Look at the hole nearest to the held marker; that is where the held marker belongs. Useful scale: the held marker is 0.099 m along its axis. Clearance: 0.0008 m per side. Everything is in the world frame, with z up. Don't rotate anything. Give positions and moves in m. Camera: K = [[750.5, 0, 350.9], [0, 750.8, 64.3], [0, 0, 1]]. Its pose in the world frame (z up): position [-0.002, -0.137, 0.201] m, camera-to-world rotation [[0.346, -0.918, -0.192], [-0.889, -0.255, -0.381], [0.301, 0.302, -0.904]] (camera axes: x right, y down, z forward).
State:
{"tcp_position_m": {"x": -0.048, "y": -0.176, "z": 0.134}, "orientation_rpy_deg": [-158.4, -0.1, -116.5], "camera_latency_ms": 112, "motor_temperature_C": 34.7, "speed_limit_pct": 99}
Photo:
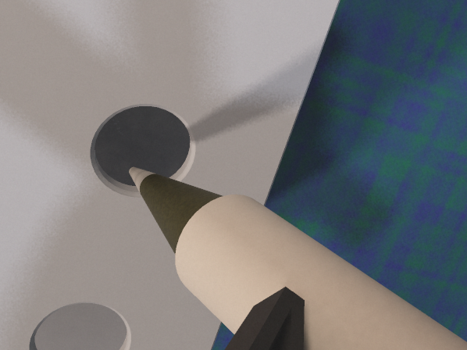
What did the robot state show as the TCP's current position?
{"x": -0.048, "y": -0.176, "z": 0.134}

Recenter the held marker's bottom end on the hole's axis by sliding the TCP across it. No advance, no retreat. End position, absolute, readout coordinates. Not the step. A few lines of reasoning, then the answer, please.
Now at {"x": -0.048, "y": -0.176, "z": 0.134}
Move by {"x": 0.003, "y": -0.001, "z": 0.000}
x: -0.048 + 0.003 = -0.045
y: -0.176 - 0.001 = -0.177
z: 0.134 + 0.000 = 0.134
Answer: {"x": -0.045, "y": -0.177, "z": 0.134}
